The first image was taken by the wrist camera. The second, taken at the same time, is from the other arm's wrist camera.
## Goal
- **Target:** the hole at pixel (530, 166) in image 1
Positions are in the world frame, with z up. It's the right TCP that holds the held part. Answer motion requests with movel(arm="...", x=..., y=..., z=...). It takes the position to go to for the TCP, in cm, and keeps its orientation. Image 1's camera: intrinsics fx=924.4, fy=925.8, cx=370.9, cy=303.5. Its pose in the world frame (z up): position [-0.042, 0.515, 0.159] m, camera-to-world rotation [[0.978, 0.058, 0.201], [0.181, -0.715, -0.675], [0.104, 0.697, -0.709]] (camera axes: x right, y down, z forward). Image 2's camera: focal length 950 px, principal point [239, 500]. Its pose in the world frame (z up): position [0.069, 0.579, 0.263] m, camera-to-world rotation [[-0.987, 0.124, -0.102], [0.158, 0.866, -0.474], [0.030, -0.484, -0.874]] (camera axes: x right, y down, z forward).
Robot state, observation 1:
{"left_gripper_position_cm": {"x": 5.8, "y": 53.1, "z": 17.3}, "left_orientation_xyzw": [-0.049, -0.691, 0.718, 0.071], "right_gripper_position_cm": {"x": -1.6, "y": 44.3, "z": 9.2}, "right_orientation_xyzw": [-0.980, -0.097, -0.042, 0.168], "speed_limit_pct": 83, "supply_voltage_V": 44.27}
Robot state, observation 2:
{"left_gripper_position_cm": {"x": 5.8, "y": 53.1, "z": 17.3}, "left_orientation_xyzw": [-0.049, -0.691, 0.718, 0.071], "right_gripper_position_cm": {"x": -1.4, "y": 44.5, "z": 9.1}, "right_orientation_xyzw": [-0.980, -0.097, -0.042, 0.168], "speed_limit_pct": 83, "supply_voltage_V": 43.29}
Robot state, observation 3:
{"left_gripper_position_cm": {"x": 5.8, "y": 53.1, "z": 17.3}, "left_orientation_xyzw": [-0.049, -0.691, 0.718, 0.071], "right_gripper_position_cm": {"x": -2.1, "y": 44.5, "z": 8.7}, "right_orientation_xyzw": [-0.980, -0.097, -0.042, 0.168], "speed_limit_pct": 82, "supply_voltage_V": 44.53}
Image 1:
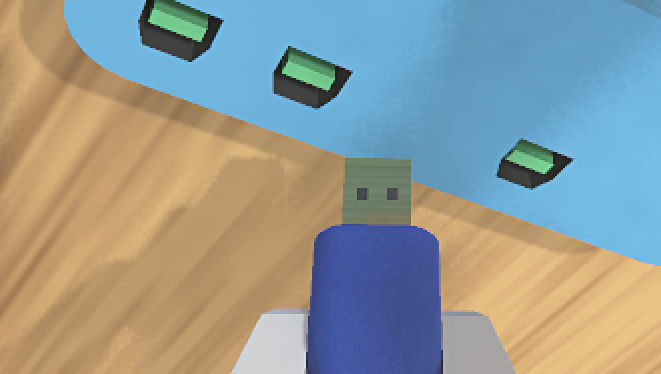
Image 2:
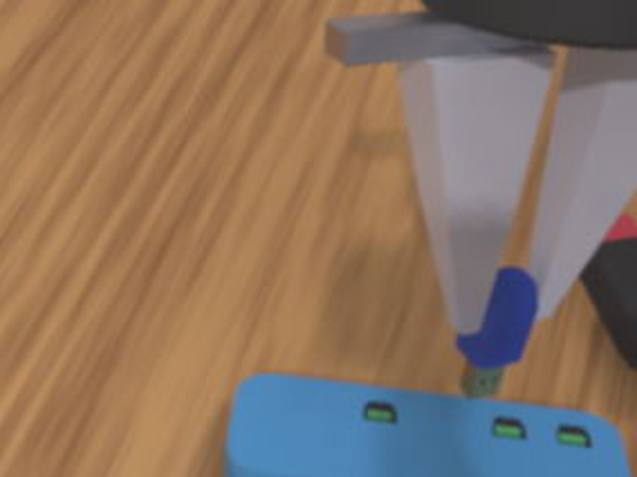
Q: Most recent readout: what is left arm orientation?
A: [-0.049, -0.691, 0.718, 0.071]
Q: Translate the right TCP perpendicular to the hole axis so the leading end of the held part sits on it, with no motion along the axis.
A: movel(arm="right", x=0.1, y=44.0, z=8.7)
